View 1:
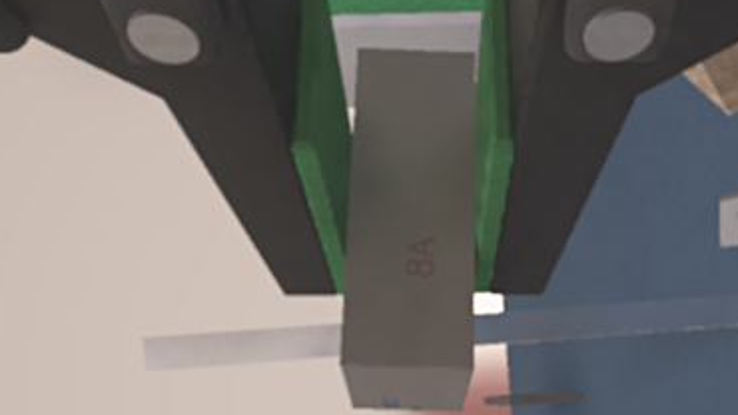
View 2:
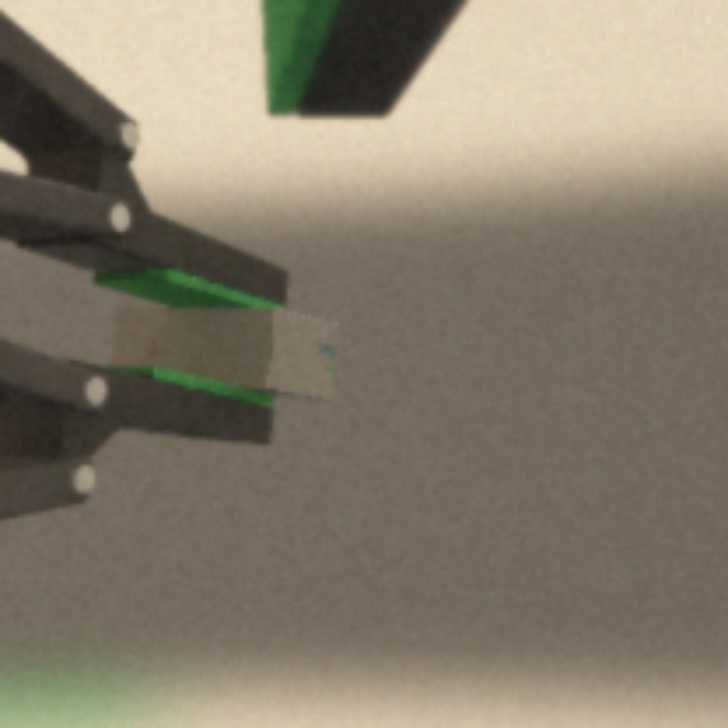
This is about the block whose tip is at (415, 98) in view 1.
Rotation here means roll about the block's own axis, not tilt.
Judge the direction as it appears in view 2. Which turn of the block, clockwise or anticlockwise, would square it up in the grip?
Clockwise
